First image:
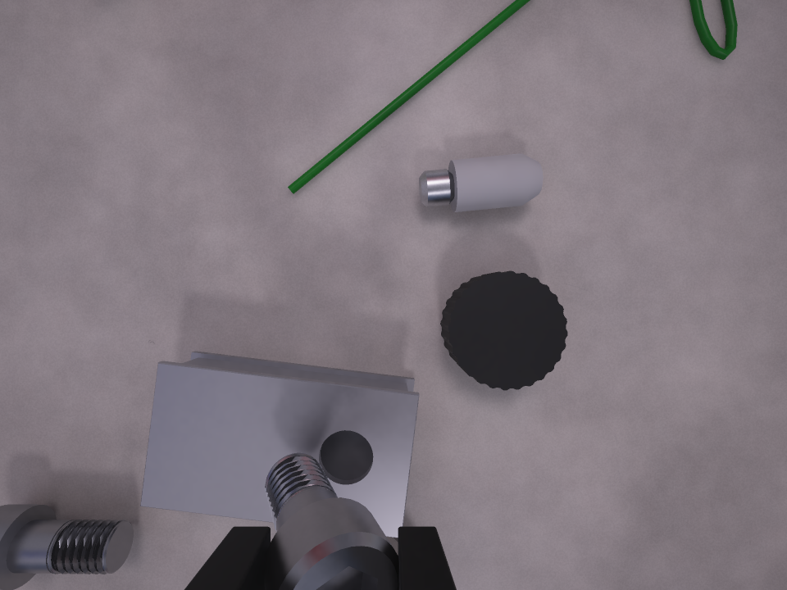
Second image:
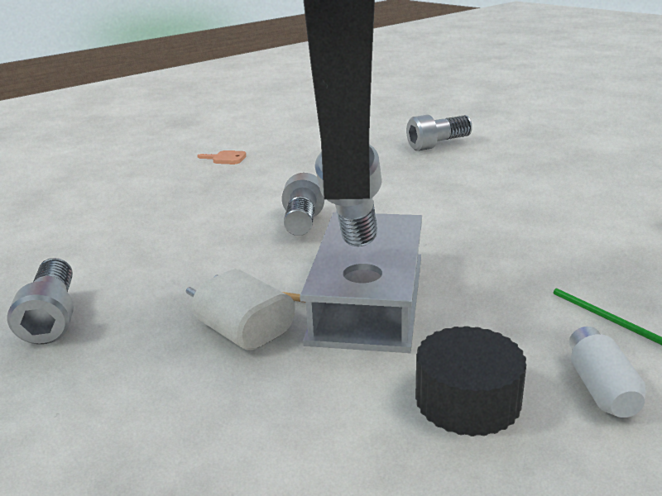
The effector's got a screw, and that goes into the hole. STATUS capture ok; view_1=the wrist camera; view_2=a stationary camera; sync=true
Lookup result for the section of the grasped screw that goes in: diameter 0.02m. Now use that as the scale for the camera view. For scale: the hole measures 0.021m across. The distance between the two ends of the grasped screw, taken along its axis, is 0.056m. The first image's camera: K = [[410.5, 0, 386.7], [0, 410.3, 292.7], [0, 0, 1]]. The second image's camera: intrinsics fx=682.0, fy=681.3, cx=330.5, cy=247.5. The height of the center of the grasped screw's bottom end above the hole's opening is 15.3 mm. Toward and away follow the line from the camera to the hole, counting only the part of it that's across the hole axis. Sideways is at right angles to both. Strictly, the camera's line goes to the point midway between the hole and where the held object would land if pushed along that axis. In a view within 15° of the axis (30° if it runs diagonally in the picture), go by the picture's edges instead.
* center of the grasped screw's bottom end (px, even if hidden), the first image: (293, 479)
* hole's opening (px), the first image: (346, 457)
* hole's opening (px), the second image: (362, 273)
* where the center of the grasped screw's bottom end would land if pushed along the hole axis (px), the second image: (360, 258)
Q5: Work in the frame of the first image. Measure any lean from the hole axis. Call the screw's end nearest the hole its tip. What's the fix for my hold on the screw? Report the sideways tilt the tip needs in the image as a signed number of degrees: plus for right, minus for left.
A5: 24°
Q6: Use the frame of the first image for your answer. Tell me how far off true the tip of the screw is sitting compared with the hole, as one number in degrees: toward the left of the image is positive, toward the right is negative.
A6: 24°
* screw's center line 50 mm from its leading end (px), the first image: (336, 585)
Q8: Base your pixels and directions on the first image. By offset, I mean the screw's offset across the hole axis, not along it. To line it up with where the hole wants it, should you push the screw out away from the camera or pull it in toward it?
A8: Pull in
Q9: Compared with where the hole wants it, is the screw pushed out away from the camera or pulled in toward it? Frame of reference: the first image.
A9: Pushed out
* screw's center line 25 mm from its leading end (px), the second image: (354, 202)
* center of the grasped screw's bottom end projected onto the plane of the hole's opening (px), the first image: (302, 461)
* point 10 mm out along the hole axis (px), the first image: (343, 468)
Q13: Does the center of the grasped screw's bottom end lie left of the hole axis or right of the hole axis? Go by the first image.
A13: left
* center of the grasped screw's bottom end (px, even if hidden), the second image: (359, 233)
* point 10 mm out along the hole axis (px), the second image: (362, 256)
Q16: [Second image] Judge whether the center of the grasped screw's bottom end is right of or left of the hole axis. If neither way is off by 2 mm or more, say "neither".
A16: neither
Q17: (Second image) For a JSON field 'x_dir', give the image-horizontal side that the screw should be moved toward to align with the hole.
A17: right
